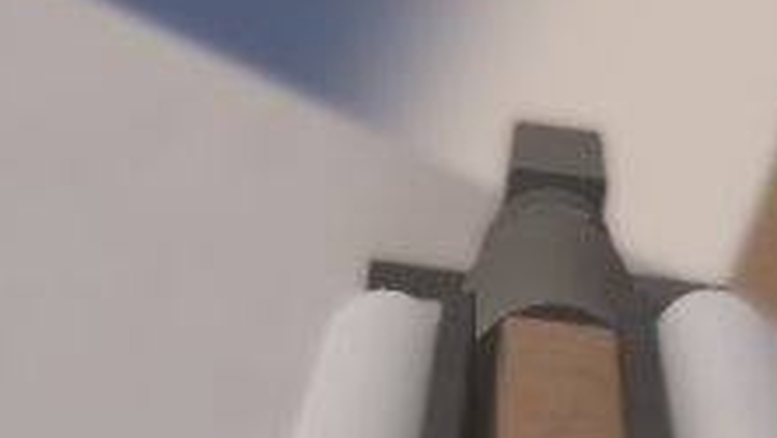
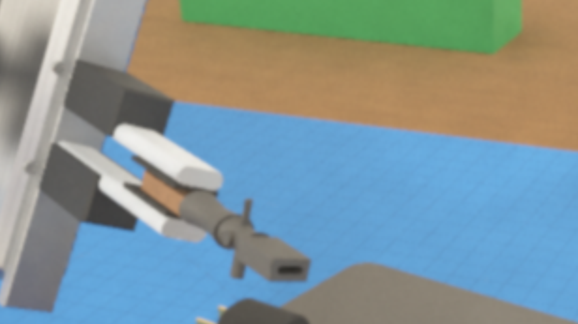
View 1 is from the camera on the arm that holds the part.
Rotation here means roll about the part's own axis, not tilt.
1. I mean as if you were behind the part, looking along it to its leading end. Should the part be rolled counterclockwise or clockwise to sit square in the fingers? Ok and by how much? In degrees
Counterclockwise, 8 degrees
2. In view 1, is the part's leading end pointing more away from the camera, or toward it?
Away
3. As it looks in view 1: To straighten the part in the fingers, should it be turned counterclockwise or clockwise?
Counterclockwise
